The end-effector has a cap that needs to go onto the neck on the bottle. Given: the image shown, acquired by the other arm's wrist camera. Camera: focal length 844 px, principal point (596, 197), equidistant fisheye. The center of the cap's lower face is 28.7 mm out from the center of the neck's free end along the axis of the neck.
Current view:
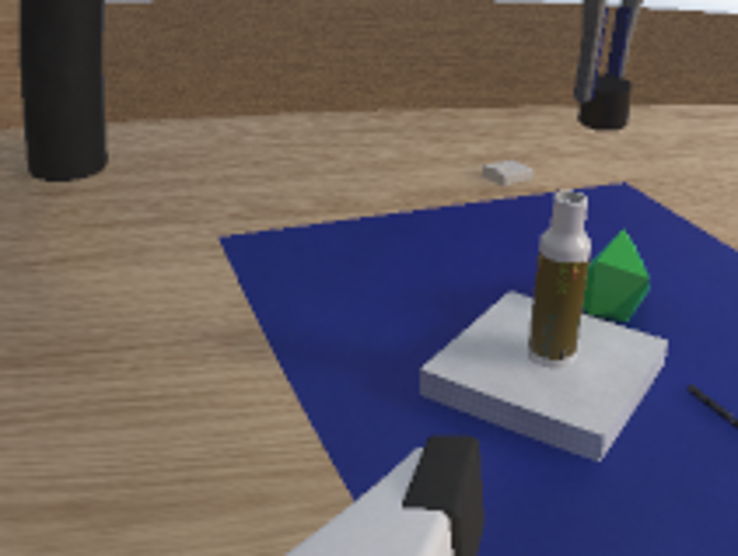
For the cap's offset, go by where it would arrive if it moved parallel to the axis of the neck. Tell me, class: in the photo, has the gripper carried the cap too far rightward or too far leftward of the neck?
It has carried it too far rightward.

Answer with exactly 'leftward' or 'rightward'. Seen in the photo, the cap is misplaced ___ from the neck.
rightward

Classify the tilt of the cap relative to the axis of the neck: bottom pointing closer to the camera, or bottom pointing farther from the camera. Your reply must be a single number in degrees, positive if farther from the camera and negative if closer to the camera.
7

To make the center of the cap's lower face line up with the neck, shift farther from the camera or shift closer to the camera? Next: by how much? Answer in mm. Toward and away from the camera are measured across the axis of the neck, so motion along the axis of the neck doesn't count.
Unclear from this view: somewhere between 8.0 mm closer and 6.0 mm farther. A closer look or another angle would help.
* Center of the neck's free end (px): (571, 196)
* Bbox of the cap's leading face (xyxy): [577, 111, 628, 131]
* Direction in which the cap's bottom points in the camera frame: [-0.08, 0.88, 0.47]
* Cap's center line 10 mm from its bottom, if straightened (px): (606, 92)
